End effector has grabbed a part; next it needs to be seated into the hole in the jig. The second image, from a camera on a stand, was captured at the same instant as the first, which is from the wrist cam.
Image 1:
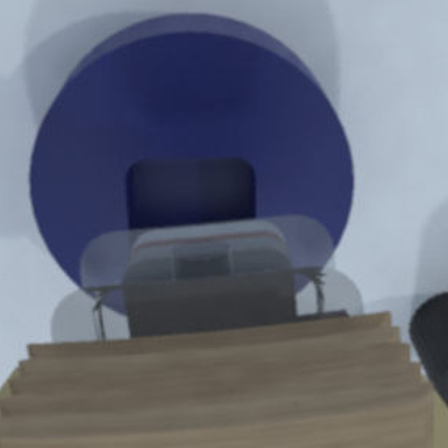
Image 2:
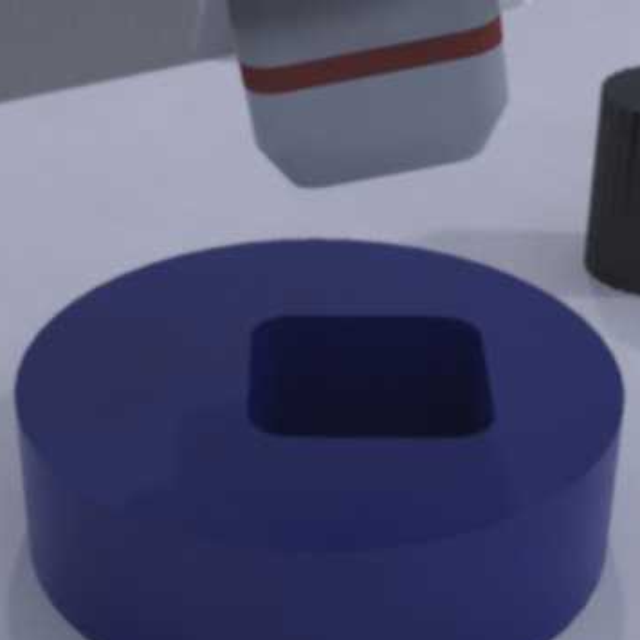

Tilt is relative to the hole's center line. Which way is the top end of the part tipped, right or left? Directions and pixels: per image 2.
It's tipped left.
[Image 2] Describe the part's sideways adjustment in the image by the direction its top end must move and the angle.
Right, 10°
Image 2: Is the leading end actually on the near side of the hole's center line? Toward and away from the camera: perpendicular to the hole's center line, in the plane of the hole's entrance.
no
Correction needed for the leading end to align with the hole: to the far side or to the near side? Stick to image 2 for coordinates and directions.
near side
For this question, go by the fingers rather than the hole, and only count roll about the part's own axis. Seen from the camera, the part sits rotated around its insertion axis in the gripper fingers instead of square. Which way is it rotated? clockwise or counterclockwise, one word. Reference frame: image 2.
counterclockwise
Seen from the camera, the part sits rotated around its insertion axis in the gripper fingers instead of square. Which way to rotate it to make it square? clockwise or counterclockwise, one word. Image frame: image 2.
clockwise
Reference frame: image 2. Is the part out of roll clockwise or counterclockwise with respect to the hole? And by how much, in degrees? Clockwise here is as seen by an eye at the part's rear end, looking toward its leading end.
4 degrees counterclockwise
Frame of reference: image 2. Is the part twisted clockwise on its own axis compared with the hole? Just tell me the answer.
no
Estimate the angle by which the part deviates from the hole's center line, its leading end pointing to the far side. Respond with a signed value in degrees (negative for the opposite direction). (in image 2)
+1
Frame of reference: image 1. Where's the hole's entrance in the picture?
(191, 217)
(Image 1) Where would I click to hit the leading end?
(212, 285)
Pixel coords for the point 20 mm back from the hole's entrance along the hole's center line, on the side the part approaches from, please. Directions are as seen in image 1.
(191, 256)
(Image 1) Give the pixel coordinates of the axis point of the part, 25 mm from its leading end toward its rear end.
(214, 335)
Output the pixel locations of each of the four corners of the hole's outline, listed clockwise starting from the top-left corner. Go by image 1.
(123, 159), (255, 156), (256, 270), (131, 274)
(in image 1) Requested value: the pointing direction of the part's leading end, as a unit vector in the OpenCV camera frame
[-0.04, -0.07, 1.00]
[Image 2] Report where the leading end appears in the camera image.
(379, 135)
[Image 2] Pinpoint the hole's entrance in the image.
(368, 373)
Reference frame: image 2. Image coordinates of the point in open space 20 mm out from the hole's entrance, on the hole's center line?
(372, 233)
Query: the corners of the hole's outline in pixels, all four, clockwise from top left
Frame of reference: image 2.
(251, 315), (478, 316), (499, 438), (245, 437)
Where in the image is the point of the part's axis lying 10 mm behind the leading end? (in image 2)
(367, 58)
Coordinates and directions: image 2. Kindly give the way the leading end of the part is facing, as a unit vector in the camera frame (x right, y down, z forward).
[0.18, 0.82, 0.54]
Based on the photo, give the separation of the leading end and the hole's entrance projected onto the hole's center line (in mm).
31.1
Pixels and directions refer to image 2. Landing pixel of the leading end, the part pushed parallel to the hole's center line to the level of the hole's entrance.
(373, 356)
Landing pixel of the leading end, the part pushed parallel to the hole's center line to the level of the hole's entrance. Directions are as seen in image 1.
(209, 220)
